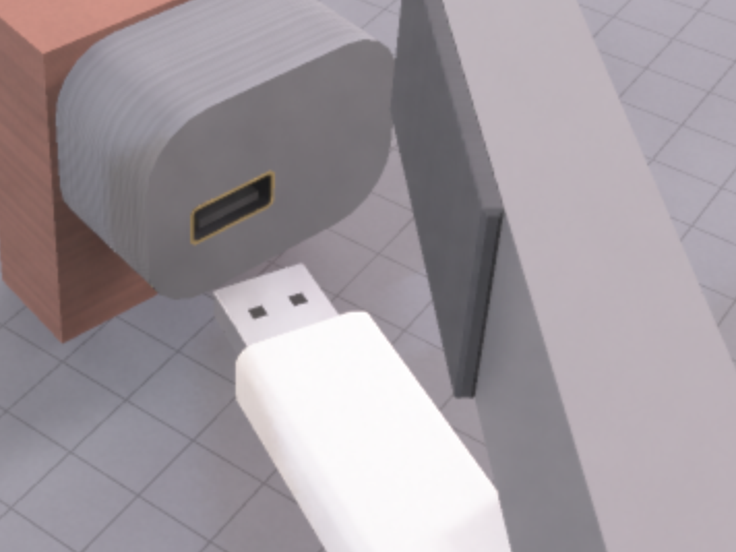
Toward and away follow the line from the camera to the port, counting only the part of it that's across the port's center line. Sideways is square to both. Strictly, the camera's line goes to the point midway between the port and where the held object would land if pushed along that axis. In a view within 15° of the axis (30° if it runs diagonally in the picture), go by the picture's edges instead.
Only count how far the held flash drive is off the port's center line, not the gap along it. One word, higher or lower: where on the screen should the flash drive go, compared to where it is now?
higher

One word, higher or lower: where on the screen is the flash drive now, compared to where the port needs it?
lower

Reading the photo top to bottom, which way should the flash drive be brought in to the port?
Toward the top

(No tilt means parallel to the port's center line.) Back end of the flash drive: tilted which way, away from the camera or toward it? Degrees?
Toward the camera, 8.6°

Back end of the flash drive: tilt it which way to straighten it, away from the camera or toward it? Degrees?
Away from the camera, 8.6°

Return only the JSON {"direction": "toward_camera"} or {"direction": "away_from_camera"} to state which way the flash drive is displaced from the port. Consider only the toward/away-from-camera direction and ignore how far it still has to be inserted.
{"direction": "toward_camera"}

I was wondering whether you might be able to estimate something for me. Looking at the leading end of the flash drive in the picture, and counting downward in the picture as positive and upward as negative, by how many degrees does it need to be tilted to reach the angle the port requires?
+11.4°
